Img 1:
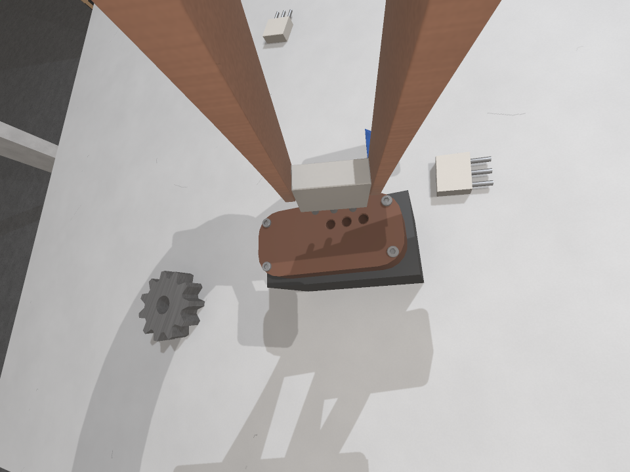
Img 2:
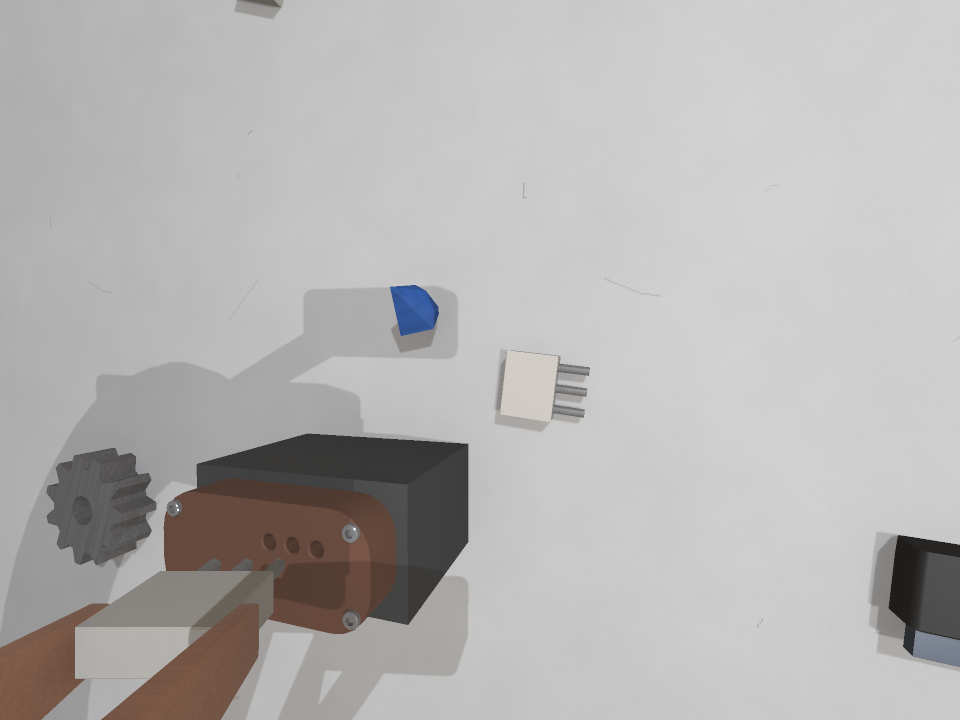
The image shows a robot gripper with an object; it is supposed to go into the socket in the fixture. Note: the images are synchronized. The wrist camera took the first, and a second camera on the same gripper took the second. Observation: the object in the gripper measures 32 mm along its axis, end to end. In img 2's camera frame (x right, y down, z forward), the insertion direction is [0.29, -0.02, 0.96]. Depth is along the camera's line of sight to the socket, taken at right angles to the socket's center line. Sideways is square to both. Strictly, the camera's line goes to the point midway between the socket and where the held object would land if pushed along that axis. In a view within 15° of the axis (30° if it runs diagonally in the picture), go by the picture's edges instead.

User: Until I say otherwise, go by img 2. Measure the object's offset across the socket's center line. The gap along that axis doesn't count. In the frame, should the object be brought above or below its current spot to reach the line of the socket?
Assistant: Below

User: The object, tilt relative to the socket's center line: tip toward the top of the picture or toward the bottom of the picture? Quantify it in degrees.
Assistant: up, 8 deg

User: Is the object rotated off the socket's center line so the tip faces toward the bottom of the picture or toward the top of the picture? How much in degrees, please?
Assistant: up, 8 deg

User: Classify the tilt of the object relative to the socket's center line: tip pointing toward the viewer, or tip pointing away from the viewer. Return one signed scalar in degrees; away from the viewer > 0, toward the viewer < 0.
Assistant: 15

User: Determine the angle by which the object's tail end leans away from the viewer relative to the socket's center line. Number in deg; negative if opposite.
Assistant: -15

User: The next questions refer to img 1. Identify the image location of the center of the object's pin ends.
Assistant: (333, 210)

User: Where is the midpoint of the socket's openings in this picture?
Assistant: (346, 221)

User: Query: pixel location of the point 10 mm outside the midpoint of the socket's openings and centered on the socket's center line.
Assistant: (339, 215)

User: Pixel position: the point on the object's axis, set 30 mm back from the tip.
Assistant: (330, 176)

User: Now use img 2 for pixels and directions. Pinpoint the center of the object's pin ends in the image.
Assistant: (247, 564)

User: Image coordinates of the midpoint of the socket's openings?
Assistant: (291, 546)

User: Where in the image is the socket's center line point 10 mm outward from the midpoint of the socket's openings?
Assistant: (263, 563)

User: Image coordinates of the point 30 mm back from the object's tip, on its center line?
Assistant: (152, 648)

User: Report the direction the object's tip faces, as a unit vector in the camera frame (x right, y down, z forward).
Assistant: [0.00, 0.00, 1.00]

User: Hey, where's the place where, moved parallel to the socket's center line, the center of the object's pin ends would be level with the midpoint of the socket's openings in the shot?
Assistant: (288, 540)

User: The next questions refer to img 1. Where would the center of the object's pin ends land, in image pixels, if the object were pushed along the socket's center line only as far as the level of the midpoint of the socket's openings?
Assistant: (343, 219)
